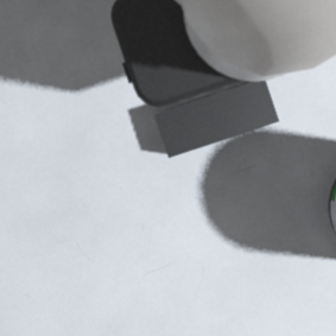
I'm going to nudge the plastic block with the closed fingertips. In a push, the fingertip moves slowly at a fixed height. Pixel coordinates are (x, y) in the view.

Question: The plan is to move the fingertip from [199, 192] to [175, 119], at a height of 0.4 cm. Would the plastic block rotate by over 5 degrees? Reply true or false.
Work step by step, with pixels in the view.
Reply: In the view, it goes mostly up.
The center of mass is at [215, 117].
The push's line passes left of the center of mass.
Pushing up, left of the center of mass, turns it clockwise.
Answer: true
